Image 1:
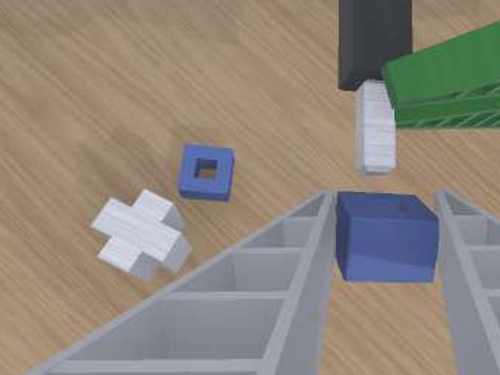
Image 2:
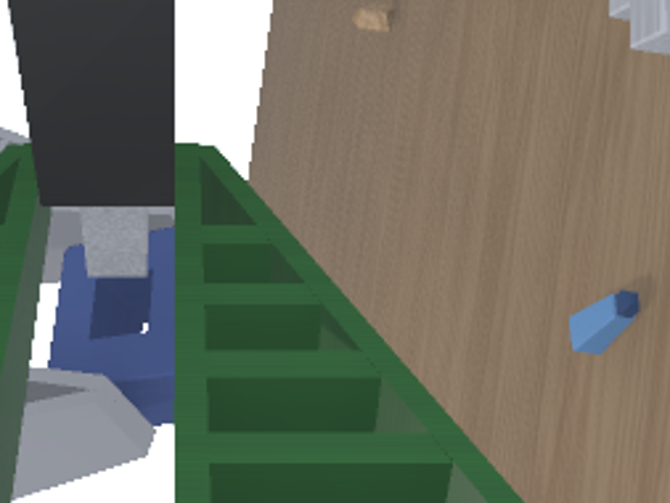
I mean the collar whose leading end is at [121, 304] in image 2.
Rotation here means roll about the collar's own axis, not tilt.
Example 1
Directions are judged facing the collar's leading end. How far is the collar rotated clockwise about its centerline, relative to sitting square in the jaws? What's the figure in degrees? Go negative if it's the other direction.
-13.5
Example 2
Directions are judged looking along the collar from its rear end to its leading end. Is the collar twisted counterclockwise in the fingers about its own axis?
No
